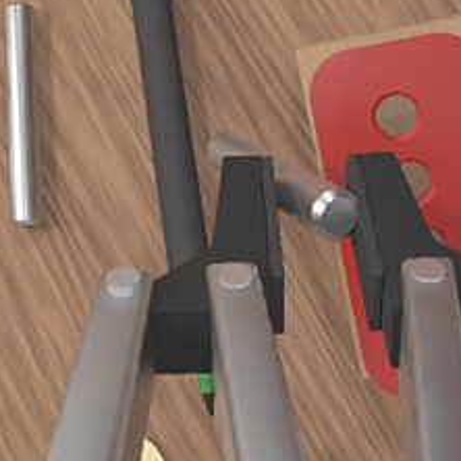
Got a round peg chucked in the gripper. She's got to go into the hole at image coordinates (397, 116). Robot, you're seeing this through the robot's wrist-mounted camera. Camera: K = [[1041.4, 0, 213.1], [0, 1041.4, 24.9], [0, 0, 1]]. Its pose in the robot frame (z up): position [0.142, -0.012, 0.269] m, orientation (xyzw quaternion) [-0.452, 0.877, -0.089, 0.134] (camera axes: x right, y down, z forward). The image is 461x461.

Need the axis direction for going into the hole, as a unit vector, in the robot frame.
[0.28, -0.13, -0.95]
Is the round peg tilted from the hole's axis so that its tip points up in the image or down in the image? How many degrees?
3 deg up
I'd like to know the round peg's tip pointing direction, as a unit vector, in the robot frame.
[0.52, 0.17, -0.84]
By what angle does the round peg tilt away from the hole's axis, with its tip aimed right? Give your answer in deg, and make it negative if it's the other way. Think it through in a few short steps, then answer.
Tip at (224, 149)
50 mm back along its center line: (324, 208)
If it were straight, that would be at (196, 196)
The difference has a component of 126.6 px right
At about 6.46 px/mm, that's 126.6 / 6.46 = 19.6 mm
Its tail end leans asin(19.6 / 50) = 23° that way, so its tip points left
So: -23
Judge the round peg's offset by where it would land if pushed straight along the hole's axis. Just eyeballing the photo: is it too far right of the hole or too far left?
It's too far left.
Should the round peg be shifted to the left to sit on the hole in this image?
No
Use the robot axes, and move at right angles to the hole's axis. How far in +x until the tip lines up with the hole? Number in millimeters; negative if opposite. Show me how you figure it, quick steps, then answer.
Move right ≈ 34.6 mm, along [-0.59, -0.81, -0.06]
Move down in the image ≈ -6.5 mm, along [-0.76, 0.57, -0.30]
x: 34.6 × -0.59 + -6.5 × -0.76 = -15.5 mm
So: -15.5
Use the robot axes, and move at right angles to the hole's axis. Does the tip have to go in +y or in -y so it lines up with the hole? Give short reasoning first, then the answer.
Move right ≈ 34.6 mm, along [-0.59, -0.81, -0.06]
Move down in the image ≈ -6.5 mm, along [-0.76, 0.57, -0.30]
y: 34.6 × -0.81 + -6.5 × 0.57 = -31.7 mm
So: -y
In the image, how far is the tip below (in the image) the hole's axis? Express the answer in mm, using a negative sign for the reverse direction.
+6.5
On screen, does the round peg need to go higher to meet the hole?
Yes
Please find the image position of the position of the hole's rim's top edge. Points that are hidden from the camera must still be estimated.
(397, 96)
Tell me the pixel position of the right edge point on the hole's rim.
(418, 116)
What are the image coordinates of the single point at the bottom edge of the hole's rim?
(397, 137)
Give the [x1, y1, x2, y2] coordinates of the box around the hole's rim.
[376, 96, 418, 137]
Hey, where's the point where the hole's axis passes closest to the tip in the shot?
(398, 119)
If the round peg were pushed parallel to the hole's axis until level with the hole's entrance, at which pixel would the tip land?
(226, 146)
